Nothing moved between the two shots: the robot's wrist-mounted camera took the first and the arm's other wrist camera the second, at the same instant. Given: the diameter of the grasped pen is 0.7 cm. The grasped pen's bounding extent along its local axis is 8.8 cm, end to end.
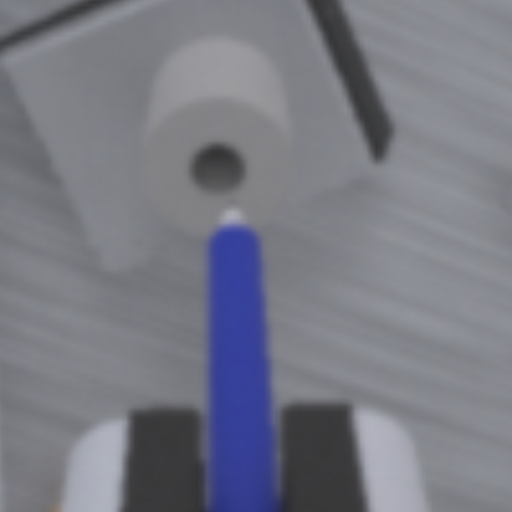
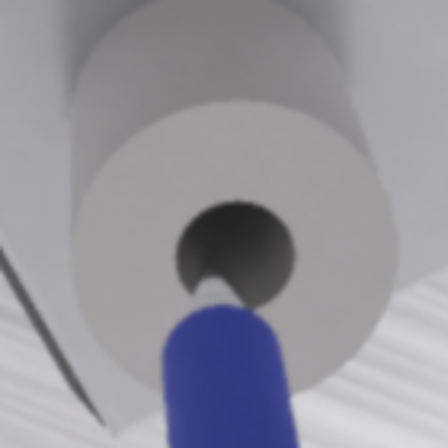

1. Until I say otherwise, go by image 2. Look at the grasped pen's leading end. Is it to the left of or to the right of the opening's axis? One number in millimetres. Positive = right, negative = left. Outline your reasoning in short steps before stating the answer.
Leading end at [209, 273], opening at [235, 257]
Gap along the axis ≈ 7.5 mm
Pushed straight in, it lands at [203, 230]
Its miss has a component of 27.2 px left
Scale that way ≈ 15.17 px/mm
Offset = 27.2 / 15.17 = 1.8 mm
=> -1.8
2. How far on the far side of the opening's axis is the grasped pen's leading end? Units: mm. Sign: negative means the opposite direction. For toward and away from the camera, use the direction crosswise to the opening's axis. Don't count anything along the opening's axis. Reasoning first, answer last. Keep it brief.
Image 2: leading end at [209, 273], opening at [235, 257]
Image 1: leading end at [232, 204], opening at [218, 169]
Let g be the gap along the axis, d the offset away from image 2's camera, and s the offset to the right in image 2
s ≈ -1.8 mm
In image 2 it looks 0.7 mm out along the axis: 0.38 g + 0.93 d + 0.01 s = 0.7
In image 1 it looks 4.9 mm out along the axis: 0.39 g - 0.92 d + 0.08 s = 4.9
Solving: g = 7.5 mm, d = -2.3 mm
=> -2.3
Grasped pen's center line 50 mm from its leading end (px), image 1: [239, 403]
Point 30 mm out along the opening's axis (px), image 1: [218, 265]
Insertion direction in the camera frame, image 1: [0.02, -0.30, 0.95]
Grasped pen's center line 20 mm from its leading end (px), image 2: [228, 412]
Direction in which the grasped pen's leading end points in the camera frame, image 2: [-0.08, -0.25, 0.96]
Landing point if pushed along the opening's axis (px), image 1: [232, 183]
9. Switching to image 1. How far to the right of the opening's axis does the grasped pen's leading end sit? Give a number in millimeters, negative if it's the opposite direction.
2.0
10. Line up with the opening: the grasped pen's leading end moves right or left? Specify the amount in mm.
Left, 2.0 mm
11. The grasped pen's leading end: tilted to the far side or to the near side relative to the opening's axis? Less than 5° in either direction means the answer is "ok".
ok
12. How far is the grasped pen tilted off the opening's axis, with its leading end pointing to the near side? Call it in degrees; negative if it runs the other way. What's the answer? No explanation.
0
